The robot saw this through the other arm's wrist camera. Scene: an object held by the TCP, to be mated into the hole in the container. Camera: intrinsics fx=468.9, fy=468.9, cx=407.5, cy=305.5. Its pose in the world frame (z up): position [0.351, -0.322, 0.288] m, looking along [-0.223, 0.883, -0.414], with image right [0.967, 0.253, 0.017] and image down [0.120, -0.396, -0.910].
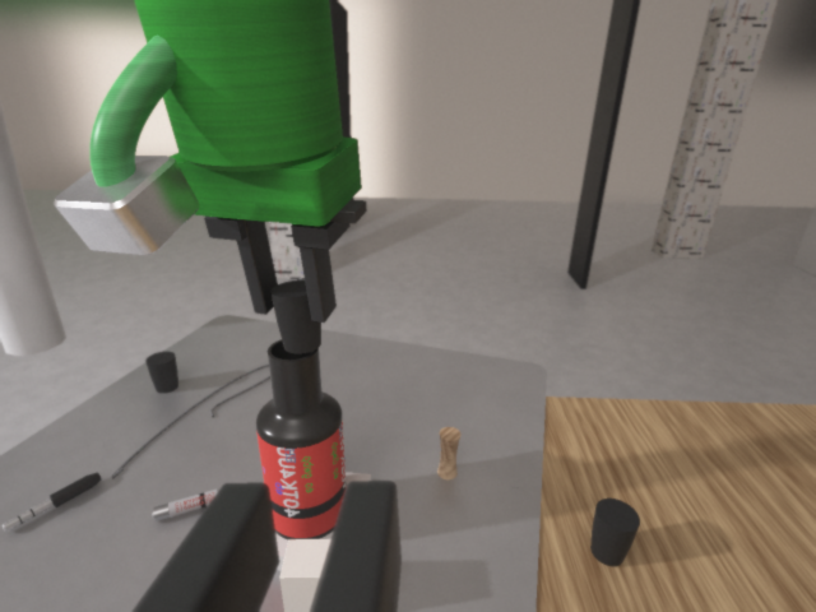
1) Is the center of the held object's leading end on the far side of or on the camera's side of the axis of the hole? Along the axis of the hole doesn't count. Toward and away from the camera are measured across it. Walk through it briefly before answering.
Lower end at (302, 344), hole at (293, 348)
Gap along the axis ≈ 3.4 mm
Pushed straight in, it lands at (303, 349)
Its miss has a component of 2.3 px towards the camera
Scale that way ≈ 0.81 px/mm
Offset = 2.3 / 0.81 = 2.8 mm
=> camera's side
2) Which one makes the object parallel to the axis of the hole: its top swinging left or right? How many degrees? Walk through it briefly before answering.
Lower end at (302, 344)
30 mm back along its center line: (296, 298)
If it were straight, that would be at (299, 298)
The difference has a component of 2.2 px left
At about 1.79 px/mm, that's 2.2 / 1.79 = 1.2 mm
Its top leans asin(1.2 / 30) = 2° that way, so its lower end points right
=> right, 2°
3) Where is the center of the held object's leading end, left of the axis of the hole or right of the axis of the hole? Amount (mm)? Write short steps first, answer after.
Lower end at (302, 344), hole at (293, 348)
Gap along the axis ≈ 3.4 mm
Pushed straight in, it lands at (303, 349)
Its miss has a component of 9.9 px right
Scale that way ≈ 1.71 px/mm
Offset = 9.9 / 1.71 = 5.8 mm
=> right, 5.8 mm
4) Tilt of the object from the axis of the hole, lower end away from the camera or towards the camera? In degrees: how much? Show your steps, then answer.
If it were straight, the object would be seen about 61° from end-on
It's seen about 63° from end-on
Its top leans 63 - 61 = 2° away from the camera, so its lower end points towards the camera
=> towards, 2°
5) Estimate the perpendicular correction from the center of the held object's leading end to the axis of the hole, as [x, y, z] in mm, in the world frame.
[-6.4, -0.4, 0.0]
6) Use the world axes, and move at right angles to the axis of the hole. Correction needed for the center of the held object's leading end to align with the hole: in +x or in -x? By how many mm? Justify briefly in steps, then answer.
Move right ≈ -5.8 mm, along [0.87, 0.49, 0.00]
Move away from the camera ≈ 2.8 mm, along [-0.49, 0.87, 0.00]
x: -5.8 × 0.87 + 2.8 × -0.49 = -6.4 mm
=> -x, 6.4 mm
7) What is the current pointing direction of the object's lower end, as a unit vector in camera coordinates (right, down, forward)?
[0.03, 0.92, 0.39]
